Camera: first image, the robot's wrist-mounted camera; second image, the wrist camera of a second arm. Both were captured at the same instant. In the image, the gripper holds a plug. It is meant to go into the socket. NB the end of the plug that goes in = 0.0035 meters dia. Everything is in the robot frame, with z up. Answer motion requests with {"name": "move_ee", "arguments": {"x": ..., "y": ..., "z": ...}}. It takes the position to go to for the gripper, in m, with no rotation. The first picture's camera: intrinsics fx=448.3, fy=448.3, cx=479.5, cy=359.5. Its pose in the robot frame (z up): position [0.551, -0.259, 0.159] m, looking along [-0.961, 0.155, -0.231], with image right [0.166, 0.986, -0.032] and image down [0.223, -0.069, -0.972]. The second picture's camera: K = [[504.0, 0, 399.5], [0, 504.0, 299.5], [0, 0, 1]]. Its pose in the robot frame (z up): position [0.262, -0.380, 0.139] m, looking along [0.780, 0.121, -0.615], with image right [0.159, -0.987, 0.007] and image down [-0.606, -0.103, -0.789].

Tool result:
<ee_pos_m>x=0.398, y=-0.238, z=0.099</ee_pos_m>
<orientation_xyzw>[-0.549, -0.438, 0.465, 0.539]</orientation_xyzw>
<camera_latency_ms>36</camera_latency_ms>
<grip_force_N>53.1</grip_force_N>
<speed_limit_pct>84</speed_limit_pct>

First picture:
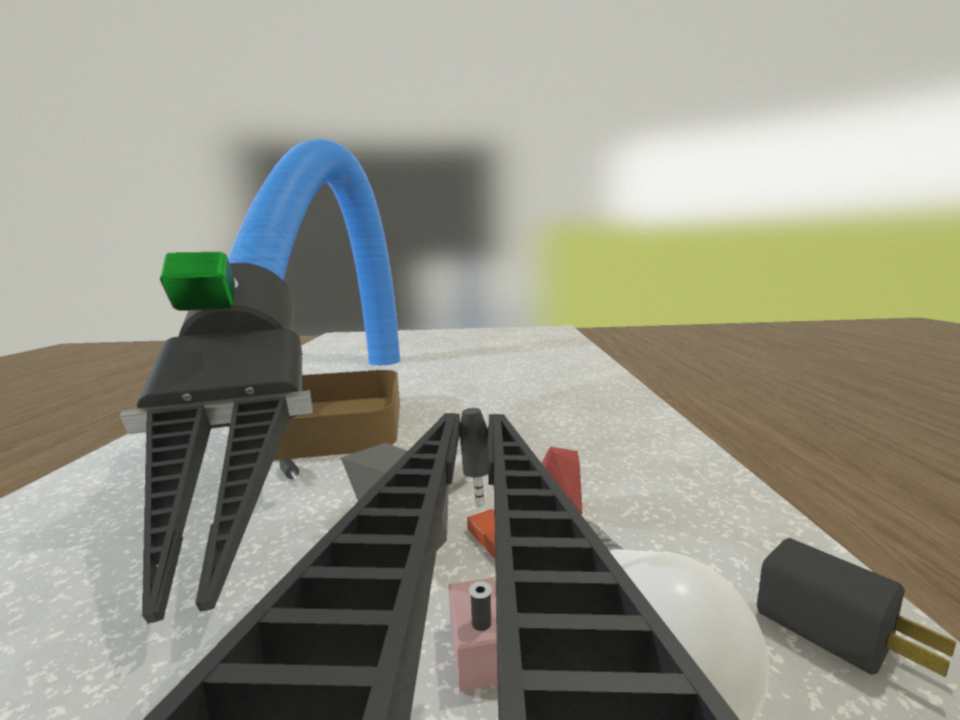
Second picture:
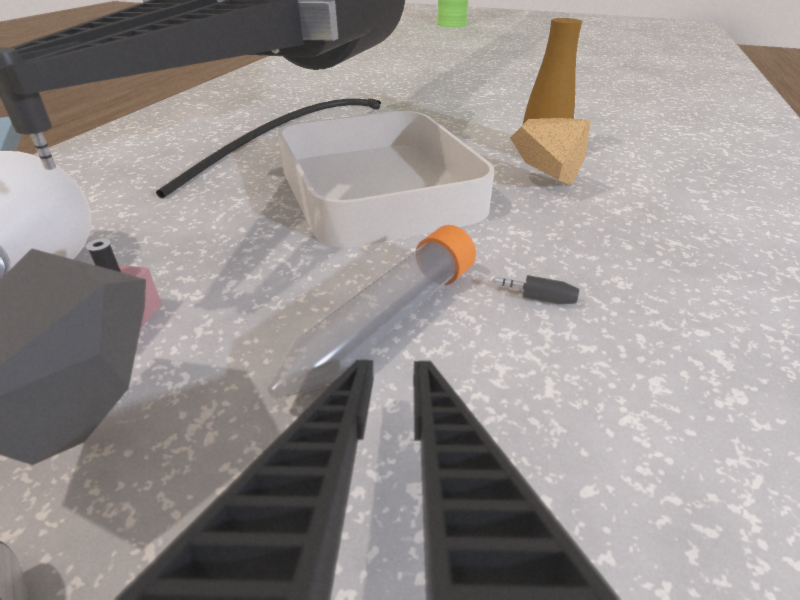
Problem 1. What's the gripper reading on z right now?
0.099

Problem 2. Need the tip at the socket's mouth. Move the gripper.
{"name": "move_ee", "arguments": {"x": 0.402, "y": -0.240, "z": 0.067}}

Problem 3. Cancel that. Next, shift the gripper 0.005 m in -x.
{"name": "move_ee", "arguments": {"x": 0.393, "y": -0.238, "z": 0.099}}
